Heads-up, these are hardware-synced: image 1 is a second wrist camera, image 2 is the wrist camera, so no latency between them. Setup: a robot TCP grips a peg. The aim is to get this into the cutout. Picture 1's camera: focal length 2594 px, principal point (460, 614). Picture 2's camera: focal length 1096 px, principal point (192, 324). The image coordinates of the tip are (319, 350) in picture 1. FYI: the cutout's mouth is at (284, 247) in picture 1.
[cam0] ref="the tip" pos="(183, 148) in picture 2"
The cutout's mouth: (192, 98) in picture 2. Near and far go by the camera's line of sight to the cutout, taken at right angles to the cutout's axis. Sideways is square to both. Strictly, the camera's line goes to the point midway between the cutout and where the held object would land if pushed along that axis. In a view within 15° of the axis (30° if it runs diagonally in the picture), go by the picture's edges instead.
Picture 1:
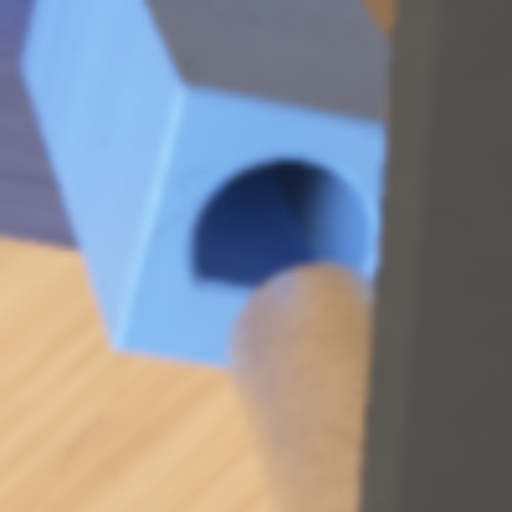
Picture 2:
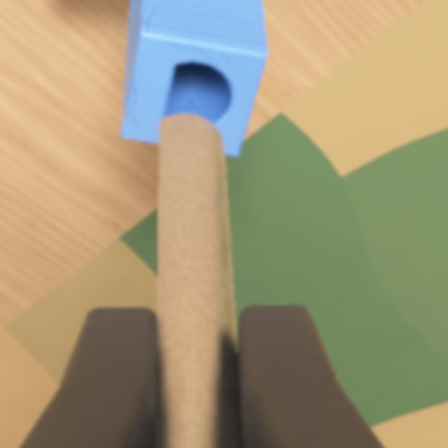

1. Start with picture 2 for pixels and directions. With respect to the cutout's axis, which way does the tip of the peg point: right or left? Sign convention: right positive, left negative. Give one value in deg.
0

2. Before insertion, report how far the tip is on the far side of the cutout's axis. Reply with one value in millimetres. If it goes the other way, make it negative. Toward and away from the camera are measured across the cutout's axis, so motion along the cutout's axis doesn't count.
-0.3

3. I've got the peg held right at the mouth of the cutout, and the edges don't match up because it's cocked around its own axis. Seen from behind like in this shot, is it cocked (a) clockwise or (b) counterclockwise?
b

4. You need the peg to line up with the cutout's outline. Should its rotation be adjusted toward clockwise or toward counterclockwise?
It should be adjusted toward clockwise.

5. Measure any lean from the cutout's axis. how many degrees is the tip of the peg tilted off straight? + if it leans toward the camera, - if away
-2°

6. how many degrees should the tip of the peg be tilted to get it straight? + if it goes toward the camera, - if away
+2°

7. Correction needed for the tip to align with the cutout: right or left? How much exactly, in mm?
1.4 mm right

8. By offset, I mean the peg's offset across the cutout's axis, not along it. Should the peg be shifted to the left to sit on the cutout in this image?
No
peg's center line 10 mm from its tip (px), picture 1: (345, 416)
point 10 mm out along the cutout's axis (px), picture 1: (313, 305)
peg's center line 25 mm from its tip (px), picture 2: (185, 251)
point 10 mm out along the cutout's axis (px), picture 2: (192, 134)
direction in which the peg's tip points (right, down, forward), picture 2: [-0.02, -0.69, 0.73]
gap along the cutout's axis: 14.2 mm
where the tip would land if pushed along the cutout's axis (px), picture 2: (183, 97)
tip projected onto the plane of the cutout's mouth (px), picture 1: (279, 265)
